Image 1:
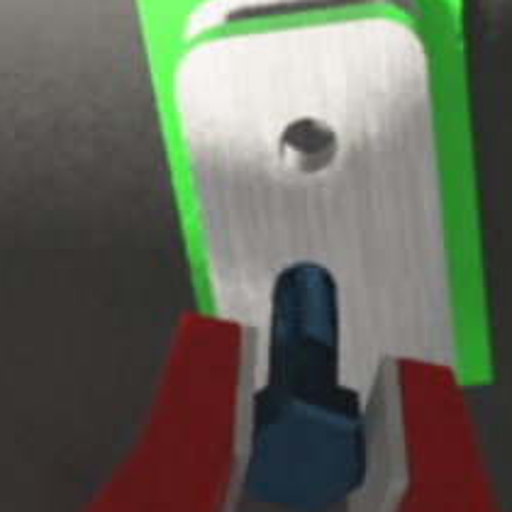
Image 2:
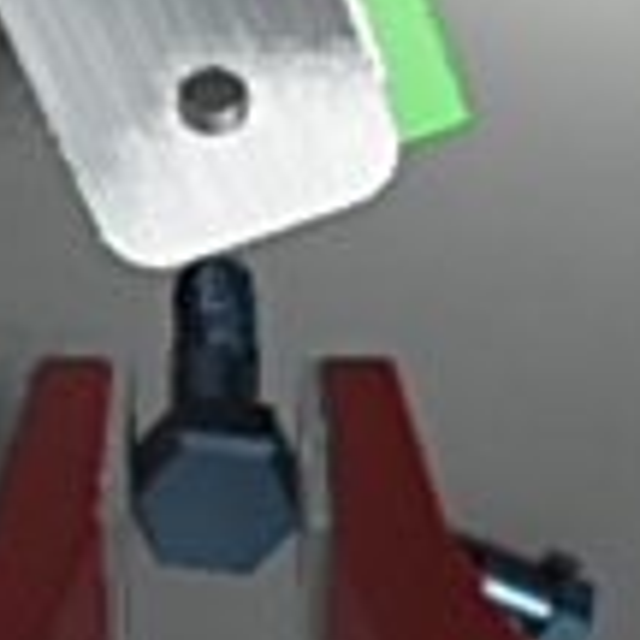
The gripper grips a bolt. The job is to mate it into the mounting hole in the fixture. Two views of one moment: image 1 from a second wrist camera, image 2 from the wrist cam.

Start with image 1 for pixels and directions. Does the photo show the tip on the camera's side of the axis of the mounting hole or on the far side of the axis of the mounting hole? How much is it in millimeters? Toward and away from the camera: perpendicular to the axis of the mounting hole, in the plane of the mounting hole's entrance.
0.1 mm to the camera's side
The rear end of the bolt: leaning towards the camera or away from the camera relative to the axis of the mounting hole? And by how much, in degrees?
0 deg
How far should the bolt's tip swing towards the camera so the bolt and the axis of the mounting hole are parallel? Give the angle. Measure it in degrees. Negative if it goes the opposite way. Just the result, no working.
0
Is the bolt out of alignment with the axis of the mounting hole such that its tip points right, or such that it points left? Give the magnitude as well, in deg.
0 deg
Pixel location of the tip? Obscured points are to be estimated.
(305, 289)
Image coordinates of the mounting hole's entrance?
(308, 145)
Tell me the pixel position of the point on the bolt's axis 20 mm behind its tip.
(303, 378)
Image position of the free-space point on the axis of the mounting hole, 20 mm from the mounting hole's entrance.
(308, 204)
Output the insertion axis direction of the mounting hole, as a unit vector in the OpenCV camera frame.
[0.03, -0.50, 0.87]
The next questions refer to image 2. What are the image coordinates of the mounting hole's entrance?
(213, 102)
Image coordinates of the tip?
(214, 287)
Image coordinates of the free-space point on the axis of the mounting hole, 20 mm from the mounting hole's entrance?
(212, 177)
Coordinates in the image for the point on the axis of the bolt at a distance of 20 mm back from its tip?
(214, 401)
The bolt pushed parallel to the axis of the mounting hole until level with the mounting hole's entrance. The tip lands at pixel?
(216, 102)
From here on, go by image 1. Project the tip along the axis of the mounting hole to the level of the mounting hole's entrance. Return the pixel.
(306, 144)
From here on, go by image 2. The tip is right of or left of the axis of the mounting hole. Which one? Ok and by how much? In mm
0.3 mm right
